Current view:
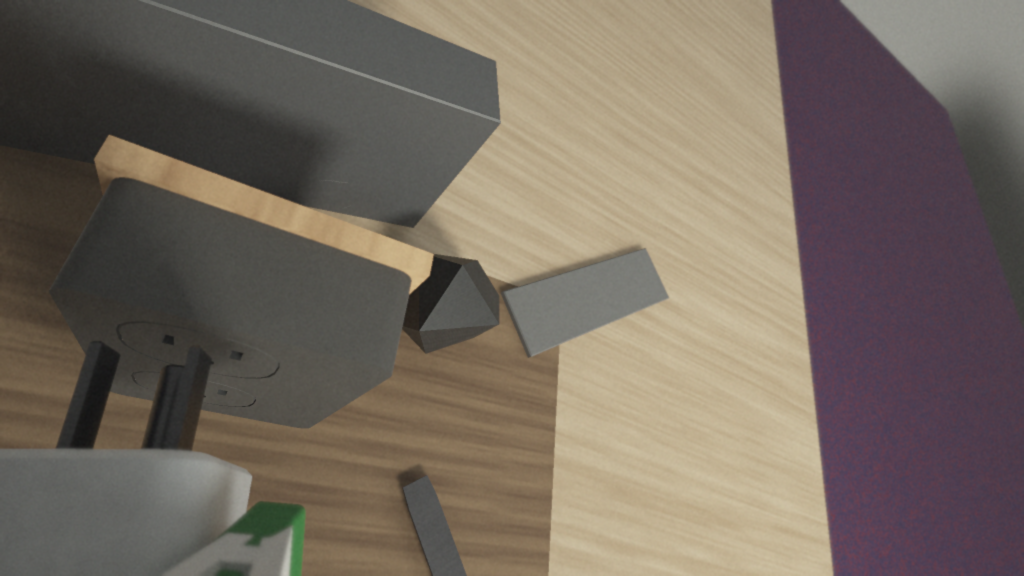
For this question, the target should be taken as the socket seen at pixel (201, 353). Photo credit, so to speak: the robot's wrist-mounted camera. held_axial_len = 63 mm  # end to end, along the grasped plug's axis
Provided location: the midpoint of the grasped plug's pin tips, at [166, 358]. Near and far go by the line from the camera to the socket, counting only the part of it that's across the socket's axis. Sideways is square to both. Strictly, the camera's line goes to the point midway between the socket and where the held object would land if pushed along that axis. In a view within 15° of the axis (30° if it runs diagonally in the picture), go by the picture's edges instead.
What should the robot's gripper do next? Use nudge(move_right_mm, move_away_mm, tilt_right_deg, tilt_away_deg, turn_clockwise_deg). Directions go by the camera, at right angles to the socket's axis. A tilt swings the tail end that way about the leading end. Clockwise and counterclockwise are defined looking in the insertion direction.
nudge(5.0, 27.7, -8, 1, 17)
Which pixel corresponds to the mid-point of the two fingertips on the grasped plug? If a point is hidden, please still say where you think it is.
[148, 548]
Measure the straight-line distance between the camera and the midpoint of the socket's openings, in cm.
12.8 cm
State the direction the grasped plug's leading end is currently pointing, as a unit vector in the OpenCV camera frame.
[-0.02, -0.91, 0.40]
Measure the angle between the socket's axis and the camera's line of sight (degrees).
76°
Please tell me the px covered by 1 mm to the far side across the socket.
1.2
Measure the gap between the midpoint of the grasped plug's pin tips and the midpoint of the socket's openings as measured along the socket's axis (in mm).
8.7 mm
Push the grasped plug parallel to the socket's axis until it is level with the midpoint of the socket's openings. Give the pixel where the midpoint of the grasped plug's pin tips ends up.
[187, 308]
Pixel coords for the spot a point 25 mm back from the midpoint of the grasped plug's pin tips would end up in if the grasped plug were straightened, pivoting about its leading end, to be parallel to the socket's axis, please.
[93, 529]
